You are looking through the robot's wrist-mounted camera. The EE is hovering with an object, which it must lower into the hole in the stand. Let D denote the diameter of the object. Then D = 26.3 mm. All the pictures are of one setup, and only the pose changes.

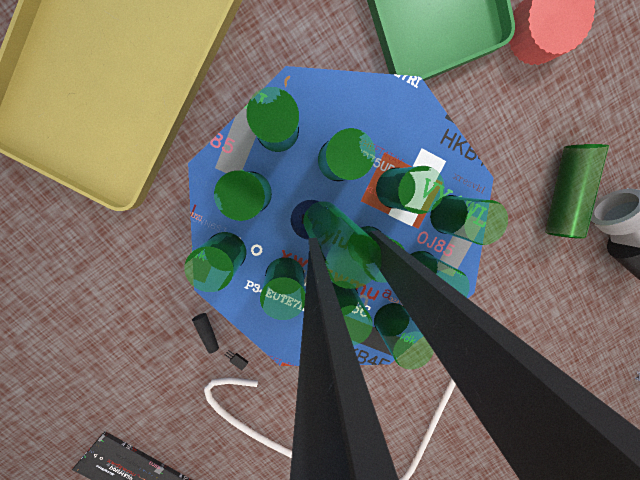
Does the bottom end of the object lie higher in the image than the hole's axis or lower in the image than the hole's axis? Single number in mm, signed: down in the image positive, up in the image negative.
0
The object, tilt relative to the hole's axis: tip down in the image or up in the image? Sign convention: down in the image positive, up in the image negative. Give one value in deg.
-7.4
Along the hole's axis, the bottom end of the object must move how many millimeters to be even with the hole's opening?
Unclear when looking along the axis: probably 0 to 7 mm. A side view would settle it.

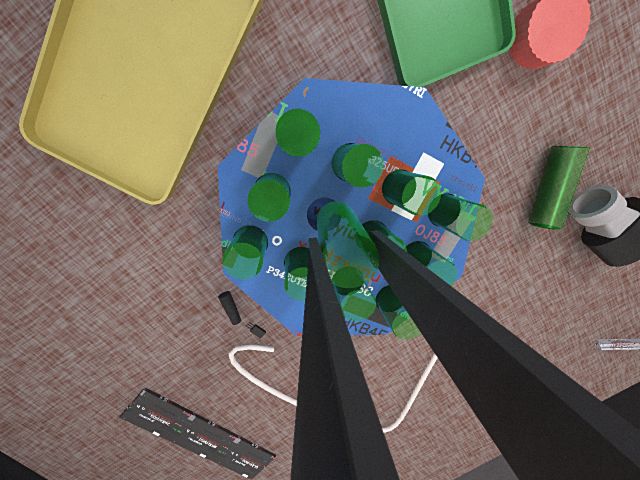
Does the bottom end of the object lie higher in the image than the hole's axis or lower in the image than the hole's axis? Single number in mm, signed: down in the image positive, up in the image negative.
-4
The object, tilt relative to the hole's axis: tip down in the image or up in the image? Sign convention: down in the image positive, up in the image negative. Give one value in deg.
-0.6
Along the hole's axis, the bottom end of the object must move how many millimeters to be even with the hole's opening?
Unclear from this far: probably 13 to 36 mm. A closer look would help.

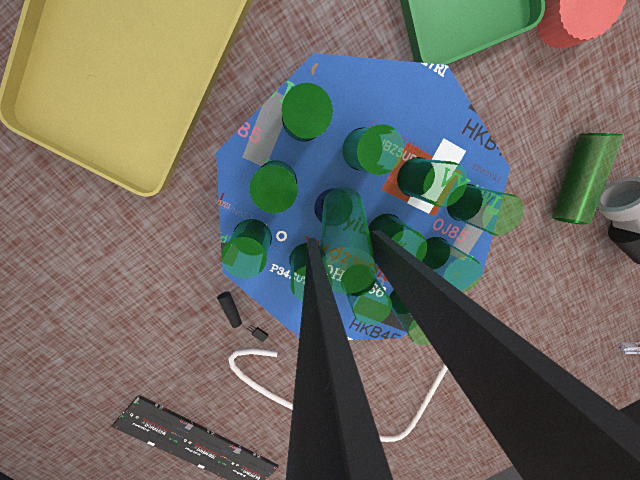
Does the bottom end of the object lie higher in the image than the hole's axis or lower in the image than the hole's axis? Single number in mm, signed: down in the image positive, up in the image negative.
-5
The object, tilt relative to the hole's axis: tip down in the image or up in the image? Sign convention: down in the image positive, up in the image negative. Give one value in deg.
-13.2
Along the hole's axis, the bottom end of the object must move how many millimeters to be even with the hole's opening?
Unclear when looking along the axis: probably 0 to 19 mm. A side view would settle it.
